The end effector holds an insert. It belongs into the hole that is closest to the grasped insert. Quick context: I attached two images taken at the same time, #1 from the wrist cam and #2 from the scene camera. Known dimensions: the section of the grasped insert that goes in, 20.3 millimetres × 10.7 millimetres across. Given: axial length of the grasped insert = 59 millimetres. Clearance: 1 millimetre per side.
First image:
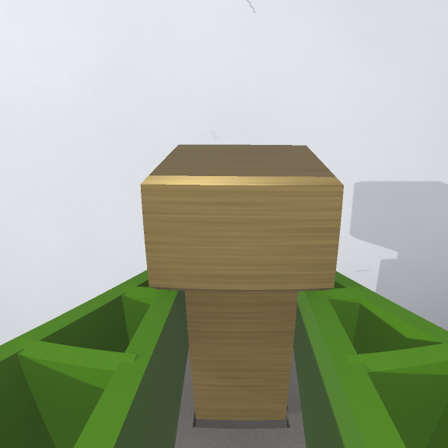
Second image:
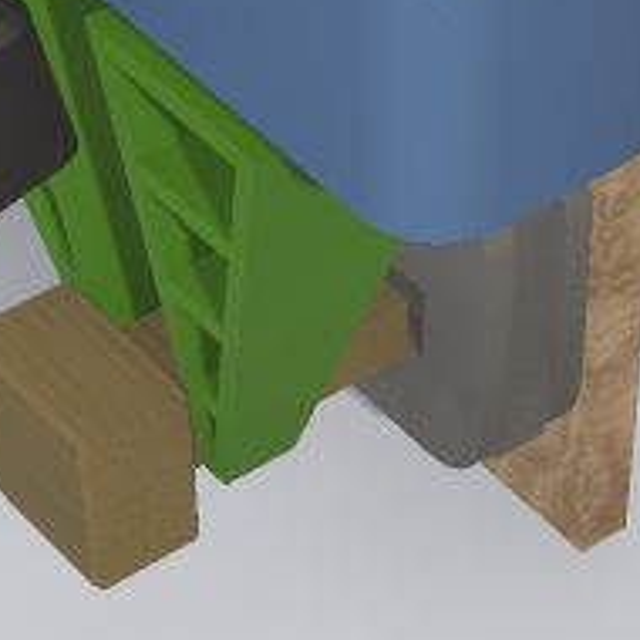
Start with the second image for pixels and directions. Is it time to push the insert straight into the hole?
Yes. It's lined up and straight, so push it straight in.
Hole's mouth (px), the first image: (241, 409)
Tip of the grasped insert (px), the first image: (240, 403)
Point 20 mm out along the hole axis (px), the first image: (241, 349)
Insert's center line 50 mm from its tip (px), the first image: (242, 207)
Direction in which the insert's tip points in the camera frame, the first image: [-0.01, 0.98, 0.22]
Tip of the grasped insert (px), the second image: (364, 290)
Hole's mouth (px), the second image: (376, 284)
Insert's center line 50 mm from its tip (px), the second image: (84, 436)
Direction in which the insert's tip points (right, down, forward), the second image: [0.76, -0.50, 0.41]
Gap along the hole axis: 2.4 mm
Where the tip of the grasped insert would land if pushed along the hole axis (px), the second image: (376, 283)
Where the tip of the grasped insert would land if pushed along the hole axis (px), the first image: (240, 410)
